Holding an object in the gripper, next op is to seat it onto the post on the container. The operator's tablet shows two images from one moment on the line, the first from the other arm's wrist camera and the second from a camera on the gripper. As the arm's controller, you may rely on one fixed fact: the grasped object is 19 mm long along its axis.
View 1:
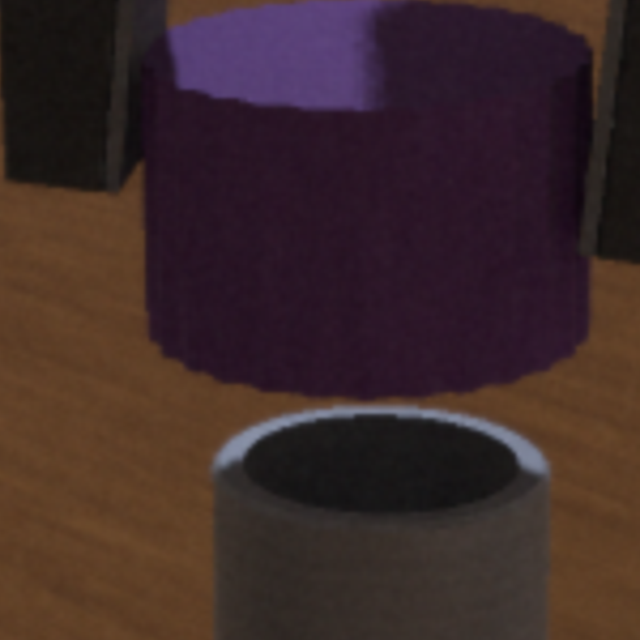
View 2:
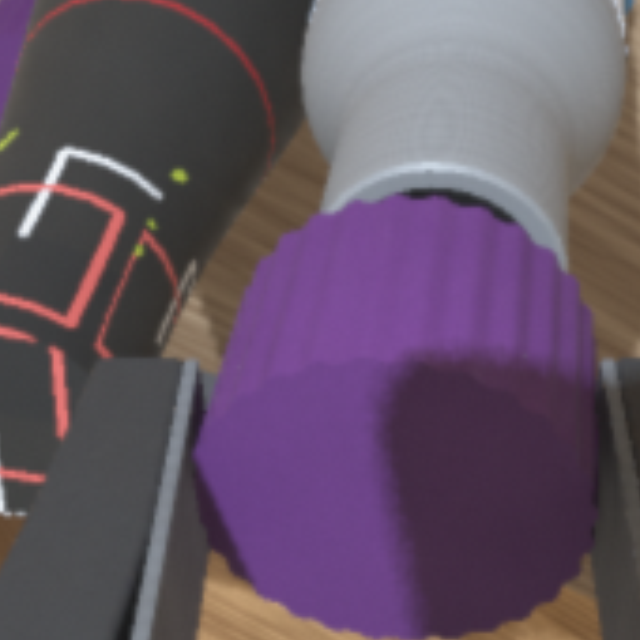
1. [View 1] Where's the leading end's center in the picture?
[366, 324]
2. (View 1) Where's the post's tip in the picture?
[380, 462]
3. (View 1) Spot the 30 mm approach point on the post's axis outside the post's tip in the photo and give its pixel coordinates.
[381, 38]
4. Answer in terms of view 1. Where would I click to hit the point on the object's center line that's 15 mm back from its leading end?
[365, 111]
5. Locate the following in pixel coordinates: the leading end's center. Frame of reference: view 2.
[416, 349]
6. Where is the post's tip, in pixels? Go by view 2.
[436, 280]
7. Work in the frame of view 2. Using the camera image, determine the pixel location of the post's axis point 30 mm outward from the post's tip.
[405, 524]
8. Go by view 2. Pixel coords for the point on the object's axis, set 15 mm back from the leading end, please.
[397, 475]
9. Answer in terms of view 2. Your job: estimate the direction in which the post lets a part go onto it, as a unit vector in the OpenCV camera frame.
[0.10, -0.70, 0.70]
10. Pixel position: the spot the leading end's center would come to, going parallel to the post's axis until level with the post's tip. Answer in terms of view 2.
[426, 279]
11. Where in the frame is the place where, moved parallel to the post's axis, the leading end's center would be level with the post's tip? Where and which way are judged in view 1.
[366, 461]
